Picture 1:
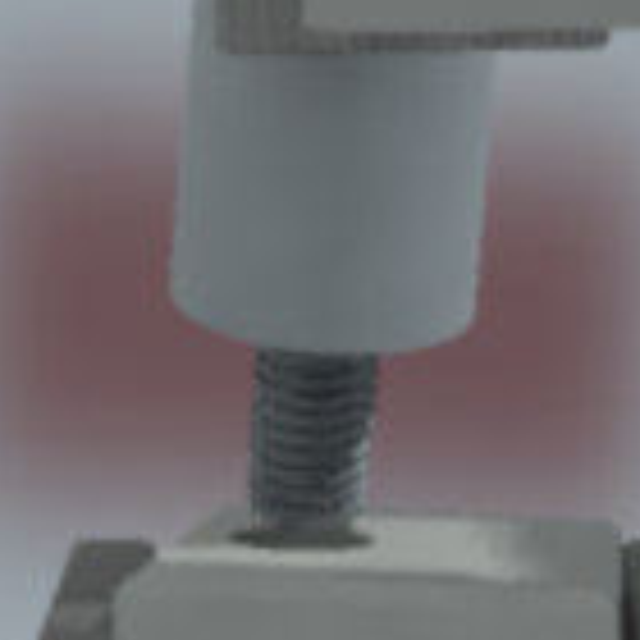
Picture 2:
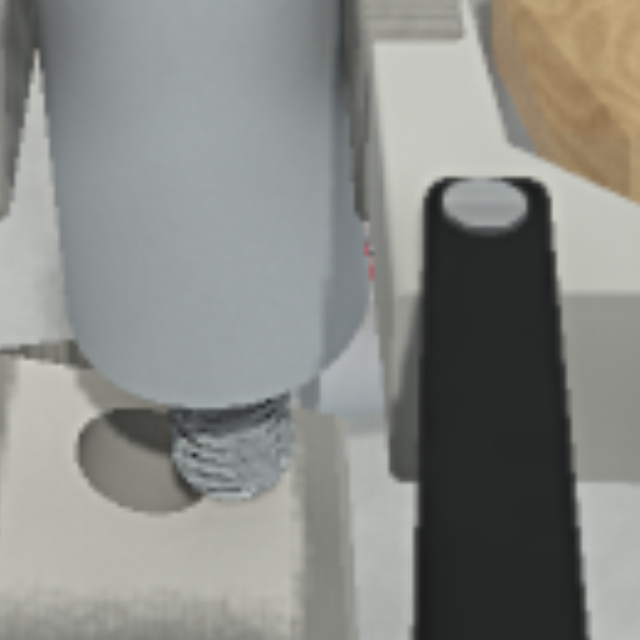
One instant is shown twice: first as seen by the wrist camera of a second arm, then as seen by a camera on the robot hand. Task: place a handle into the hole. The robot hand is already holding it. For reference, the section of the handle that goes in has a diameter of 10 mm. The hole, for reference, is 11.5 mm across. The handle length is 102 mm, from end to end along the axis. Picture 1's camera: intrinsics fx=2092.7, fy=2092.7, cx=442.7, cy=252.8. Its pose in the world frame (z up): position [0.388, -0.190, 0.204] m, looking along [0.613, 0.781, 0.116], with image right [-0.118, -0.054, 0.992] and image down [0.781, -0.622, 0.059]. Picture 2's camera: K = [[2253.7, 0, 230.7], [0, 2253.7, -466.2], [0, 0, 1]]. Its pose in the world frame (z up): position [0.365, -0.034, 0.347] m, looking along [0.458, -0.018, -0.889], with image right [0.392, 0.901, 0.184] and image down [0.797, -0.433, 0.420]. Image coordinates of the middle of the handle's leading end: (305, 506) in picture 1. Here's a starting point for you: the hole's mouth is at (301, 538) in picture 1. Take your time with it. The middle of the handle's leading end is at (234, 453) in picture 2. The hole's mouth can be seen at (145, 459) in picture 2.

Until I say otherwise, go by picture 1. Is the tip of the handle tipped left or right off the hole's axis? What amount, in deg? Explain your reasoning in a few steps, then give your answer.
Tip at (305, 506)
30 mm back along its center line: (335, 151)
If it were straight, that would be at (314, 135)
The difference has a component of 20.4 px right
At about 12.76 px/mm, that's 20.4 / 12.76 = 1.6 mm
Its rear end leans asin(1.6 / 30) = 3° that way, so its tip points left
Final answer: 3 deg left
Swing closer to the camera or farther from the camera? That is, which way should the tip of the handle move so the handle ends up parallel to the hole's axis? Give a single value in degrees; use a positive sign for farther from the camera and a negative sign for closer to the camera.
-17
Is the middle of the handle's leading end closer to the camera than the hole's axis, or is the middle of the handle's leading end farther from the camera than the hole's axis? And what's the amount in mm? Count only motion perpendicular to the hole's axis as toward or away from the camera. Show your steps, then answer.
Picture 1: tip at (305, 506), hole at (301, 538)
Picture 2: tip at (234, 453), hole at (145, 459)
Let g be the gap along the axis, d the offset away from picture 1's camera, and s the offset to the right in picture 1
s ≈ 0.2 mm
In picture 1 it looks 2.6 mm out along the axis: 0.99 g + 0.17 d = 2.6
In picture 2 it looks 6.9 mm across the axis (right is positive): 0.95 d + 0.3 s = 6.9
Solving: g = 1.4 mm, d = 7.2 mm
Final answer: 7.2 mm farther
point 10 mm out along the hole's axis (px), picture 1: (305, 410)
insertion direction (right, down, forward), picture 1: [-0.03, 1.00, 0.03]
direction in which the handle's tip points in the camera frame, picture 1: [-0.10, 0.94, 0.32]
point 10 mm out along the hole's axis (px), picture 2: (170, 363)
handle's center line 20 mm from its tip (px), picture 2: (216, 270)
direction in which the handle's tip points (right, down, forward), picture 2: [0.07, 0.89, 0.44]
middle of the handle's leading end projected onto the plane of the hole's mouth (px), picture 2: (230, 466)
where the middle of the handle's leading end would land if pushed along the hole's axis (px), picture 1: (305, 524)
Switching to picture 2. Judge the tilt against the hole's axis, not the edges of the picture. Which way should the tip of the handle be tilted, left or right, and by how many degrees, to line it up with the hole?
Left, 15 degrees
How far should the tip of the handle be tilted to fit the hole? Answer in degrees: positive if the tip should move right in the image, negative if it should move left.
-15°
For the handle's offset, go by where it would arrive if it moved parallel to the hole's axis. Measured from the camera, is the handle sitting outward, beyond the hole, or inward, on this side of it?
Outward
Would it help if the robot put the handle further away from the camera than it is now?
No
